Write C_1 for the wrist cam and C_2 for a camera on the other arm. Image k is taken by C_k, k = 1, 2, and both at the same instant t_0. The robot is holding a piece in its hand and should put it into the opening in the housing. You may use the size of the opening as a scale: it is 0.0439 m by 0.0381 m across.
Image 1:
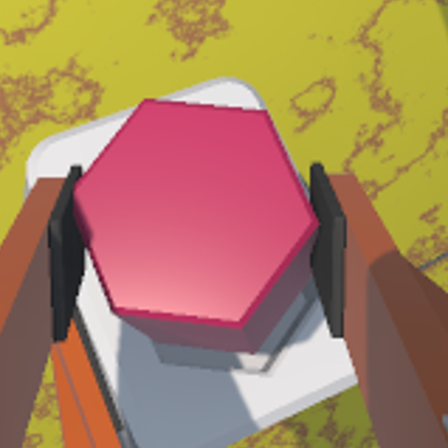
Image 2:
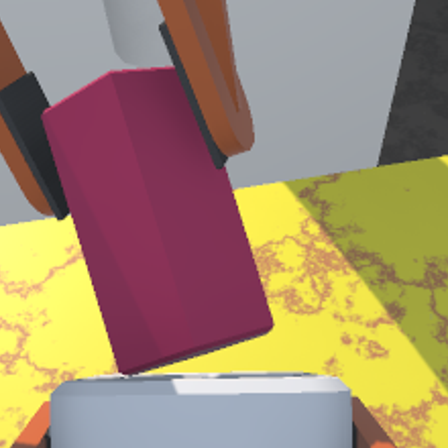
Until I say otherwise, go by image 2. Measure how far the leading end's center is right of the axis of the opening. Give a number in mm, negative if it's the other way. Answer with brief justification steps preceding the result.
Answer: Leading end at [199, 354], opening at [209, 376]
Gap along the axis ≈ 4.9 mm
Pushed straight in, it lands at [199, 376]
Its miss has a component of 9.7 px left
Scale that way ≈ 4.53 px/mm
Offset = 9.7 / 4.53 = 2.1 mm
Final answer: -2.1

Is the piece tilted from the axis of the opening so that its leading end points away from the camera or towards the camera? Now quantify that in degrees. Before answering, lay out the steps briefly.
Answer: If it were straight, the piece would be seen about 90° from end-on
It's seen about 92° from end-on
Its back end leans 92 - 90 = 2° away from the camera, so its leading end points towards the camera
Final answer: Towards, 2°

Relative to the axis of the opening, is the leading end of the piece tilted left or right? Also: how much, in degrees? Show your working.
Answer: Leading end at [199, 354]
50 mm back along its center line: [134, 140]
If it were straight, that would be at [195, 129]
The difference has a component of 62.3 px left
At about 4.47 px/mm, that's 62.3 / 4.47 = 13.9 mm
Its back end leans asin(13.9 / 50) = 16° that way, so its leading end points right
Final answer: Right, 16°

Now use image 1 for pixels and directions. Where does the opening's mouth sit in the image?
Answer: [224, 274]

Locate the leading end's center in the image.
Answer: [217, 265]

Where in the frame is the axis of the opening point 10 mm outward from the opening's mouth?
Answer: [234, 263]

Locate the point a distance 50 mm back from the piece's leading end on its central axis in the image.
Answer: [195, 219]

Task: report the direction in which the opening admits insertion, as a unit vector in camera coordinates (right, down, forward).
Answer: [-0.20, 0.36, 0.91]

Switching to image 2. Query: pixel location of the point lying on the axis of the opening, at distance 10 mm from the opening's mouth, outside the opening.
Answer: [208, 330]

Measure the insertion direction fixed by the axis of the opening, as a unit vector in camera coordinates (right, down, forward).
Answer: [0.02, 1.00, -0.01]

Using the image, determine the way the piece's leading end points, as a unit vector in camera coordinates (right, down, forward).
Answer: [0.29, 0.96, -0.04]

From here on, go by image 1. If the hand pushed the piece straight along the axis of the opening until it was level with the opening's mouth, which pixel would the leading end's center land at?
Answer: [212, 271]
